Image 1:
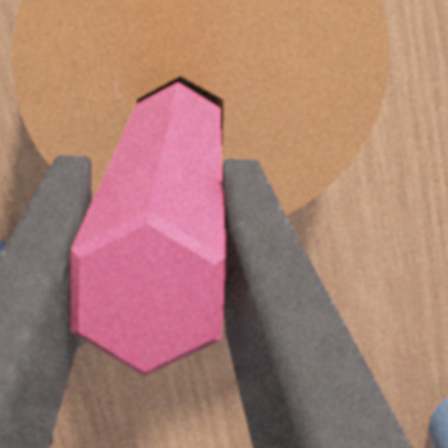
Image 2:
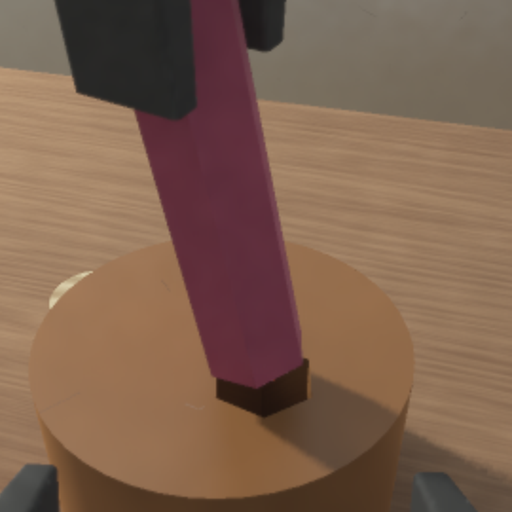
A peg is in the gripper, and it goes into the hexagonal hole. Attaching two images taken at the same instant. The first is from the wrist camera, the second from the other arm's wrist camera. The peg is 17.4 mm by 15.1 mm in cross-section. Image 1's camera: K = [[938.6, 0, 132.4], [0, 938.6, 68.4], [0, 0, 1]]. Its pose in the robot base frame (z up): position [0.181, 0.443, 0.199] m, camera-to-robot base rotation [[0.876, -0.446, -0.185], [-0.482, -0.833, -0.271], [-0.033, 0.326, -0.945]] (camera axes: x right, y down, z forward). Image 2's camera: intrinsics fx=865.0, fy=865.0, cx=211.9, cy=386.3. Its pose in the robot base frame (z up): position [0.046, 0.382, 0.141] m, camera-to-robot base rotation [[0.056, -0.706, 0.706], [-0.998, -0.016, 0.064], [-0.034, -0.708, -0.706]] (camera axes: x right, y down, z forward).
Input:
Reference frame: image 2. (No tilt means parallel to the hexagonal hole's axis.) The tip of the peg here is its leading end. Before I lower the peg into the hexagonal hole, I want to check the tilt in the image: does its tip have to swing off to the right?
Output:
No
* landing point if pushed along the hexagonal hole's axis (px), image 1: (176, 119)
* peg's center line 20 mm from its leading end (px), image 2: (234, 259)
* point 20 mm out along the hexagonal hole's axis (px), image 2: (264, 286)
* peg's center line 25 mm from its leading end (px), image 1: (170, 164)
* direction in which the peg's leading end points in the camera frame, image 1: [0.08, -0.15, 0.99]
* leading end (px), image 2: (257, 357)
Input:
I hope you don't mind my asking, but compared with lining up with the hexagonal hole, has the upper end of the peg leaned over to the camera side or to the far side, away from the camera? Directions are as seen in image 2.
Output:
Far side
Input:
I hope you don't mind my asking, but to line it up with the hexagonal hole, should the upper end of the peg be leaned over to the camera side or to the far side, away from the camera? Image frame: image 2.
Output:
Camera side
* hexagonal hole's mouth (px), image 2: (263, 378)
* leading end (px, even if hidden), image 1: (176, 129)
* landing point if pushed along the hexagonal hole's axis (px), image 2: (257, 379)
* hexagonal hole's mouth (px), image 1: (179, 122)
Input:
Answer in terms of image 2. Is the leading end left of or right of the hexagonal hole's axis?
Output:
left
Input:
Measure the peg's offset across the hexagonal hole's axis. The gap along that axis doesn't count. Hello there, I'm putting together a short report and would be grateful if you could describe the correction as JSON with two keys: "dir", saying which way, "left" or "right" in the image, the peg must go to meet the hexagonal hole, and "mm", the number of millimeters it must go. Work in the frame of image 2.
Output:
{"dir": "right", "mm": 0.9}
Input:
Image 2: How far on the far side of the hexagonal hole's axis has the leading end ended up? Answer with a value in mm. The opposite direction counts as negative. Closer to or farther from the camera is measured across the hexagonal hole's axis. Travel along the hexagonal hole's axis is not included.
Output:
-0.2
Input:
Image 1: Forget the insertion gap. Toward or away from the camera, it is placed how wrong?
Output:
Too much toward the camera
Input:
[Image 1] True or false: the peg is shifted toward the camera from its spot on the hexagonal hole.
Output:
True
